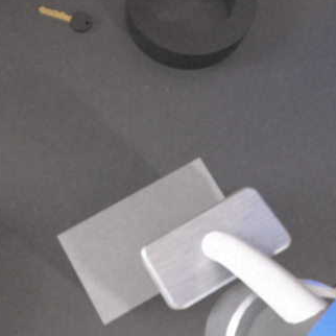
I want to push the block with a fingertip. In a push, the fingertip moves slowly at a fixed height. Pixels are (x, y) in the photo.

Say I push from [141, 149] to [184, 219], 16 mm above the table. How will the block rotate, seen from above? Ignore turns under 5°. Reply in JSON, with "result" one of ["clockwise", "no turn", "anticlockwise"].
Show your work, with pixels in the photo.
In the photo, it goes mostly down.
The center of mass is at [146, 243]. Projected to the push's height, it's at [143, 246].
The push's line passes right of the center of mass.
Pushing down, right of the center of mass, turns it clockwise.
Answer: {"result": "clockwise"}
